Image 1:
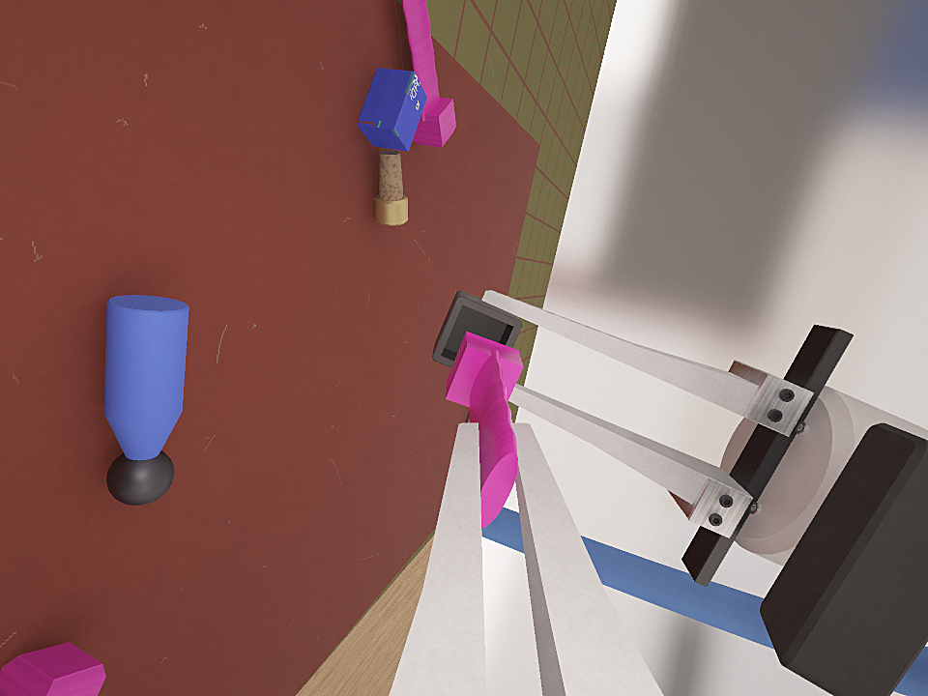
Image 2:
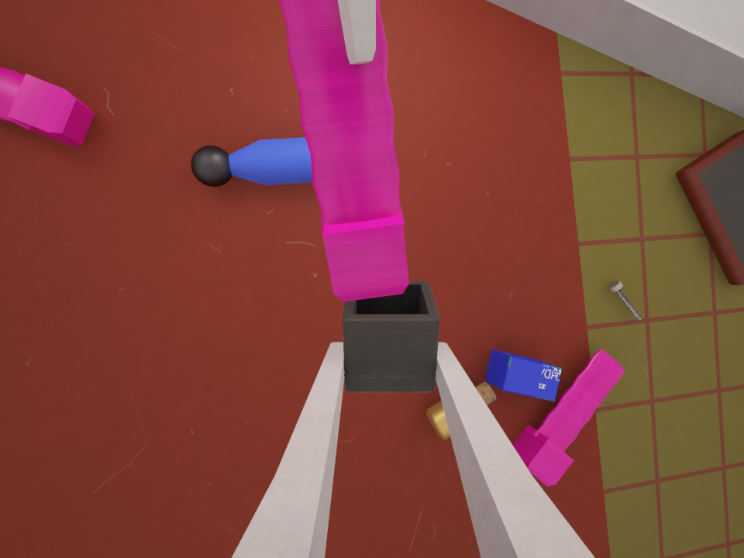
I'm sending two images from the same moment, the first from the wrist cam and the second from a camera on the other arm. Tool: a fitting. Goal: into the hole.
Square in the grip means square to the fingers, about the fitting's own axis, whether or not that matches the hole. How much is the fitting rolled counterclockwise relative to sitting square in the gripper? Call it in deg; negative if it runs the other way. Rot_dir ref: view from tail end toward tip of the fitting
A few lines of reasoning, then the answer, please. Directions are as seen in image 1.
Across its tip, its midline runs from [461, 354] to [502, 368]
Square in the fingers, that would run from [459, 361] to [503, 361]
So it's rolled about 21° clockwise
=> -21
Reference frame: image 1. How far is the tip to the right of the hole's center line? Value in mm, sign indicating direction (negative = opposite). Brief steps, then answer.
Tip at [481, 361], hole at [477, 341]
Gap along the axis ≈ 5.6 mm
Pushed straight in, it lands at [480, 358]
Its miss has a component of 3.8 px right
Scale that way ≈ 2.82 px/mm
Offset = 3.8 / 2.82 = 1.3 mm
=> 1.3
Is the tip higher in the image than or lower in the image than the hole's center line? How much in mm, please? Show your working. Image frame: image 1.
Tip at [481, 361], hole at [477, 341]
Gap along the axis ≈ 5.6 mm
Pushed straight in, it lands at [480, 358]
Its miss has a component of 16.8 px toward the bottom of the picture
Scale that way ≈ 2.77 px/mm
Offset = 16.8 / 2.77 = 6.1 mm
=> 6.1 mm lower
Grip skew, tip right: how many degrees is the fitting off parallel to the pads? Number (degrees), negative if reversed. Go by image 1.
-1
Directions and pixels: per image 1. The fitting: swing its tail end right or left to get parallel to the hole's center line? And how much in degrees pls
1° right
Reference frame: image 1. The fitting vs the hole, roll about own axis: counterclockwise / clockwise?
counterclockwise
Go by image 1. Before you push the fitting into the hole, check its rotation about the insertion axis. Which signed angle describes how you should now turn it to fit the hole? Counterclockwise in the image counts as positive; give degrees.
-2°
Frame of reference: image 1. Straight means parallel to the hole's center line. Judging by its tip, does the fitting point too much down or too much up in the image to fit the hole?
up
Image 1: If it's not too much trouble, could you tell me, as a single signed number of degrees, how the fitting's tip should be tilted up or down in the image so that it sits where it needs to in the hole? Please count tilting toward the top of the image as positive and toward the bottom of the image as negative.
-8°
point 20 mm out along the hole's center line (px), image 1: [480, 353]
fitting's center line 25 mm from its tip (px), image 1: [485, 391]
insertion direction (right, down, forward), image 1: [-0.02, -0.20, 0.98]
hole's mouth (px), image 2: [389, 298]
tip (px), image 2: [371, 284]
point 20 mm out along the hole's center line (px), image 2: [390, 229]
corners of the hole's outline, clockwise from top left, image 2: [356, 284], [420, 284], [428, 314], [353, 314]
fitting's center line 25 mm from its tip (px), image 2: [358, 192]
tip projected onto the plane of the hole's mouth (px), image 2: [371, 303]
